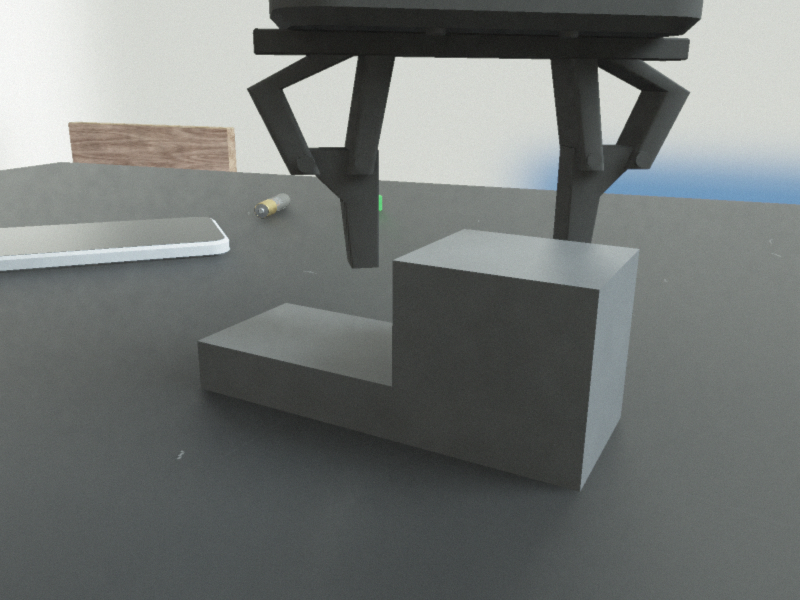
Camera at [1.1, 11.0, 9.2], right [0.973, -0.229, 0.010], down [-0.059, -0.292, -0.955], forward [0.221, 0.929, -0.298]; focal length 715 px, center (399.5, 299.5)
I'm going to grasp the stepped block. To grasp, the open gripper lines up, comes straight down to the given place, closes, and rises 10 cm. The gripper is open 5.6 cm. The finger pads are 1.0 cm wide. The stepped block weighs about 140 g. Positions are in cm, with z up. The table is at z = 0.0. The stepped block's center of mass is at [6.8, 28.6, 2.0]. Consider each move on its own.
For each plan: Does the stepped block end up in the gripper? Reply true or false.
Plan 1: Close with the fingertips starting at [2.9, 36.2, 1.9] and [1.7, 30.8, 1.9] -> false
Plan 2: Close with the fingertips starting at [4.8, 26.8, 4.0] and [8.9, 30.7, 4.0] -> true
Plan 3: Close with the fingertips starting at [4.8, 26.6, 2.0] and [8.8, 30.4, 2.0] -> true
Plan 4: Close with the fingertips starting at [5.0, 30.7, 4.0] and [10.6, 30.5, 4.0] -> false
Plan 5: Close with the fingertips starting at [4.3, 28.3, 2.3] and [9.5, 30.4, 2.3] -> false
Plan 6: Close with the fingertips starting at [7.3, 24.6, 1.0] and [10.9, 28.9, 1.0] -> true
